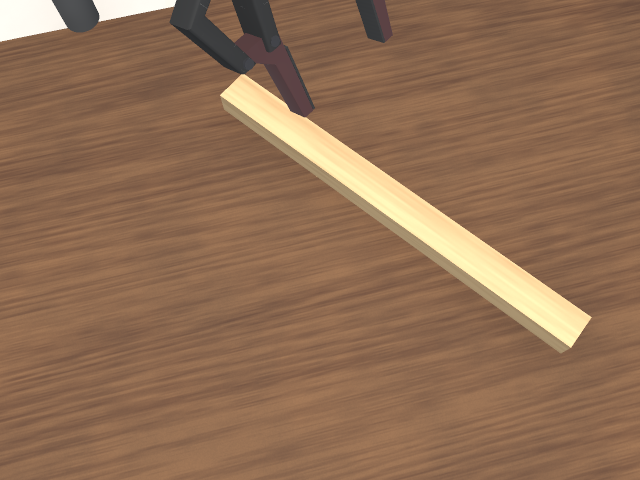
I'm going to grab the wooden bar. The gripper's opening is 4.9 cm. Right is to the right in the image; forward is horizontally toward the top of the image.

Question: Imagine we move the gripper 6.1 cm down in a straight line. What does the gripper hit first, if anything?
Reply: Nothing
